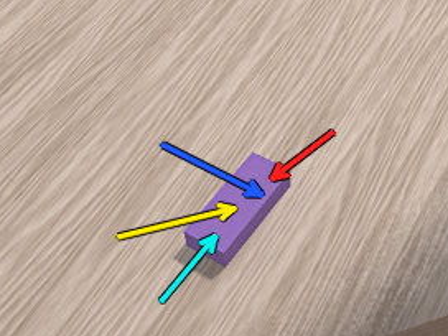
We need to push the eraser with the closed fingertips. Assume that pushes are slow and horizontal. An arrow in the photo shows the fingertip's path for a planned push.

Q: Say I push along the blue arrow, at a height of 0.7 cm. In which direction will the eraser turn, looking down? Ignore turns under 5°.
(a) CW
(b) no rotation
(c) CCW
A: a
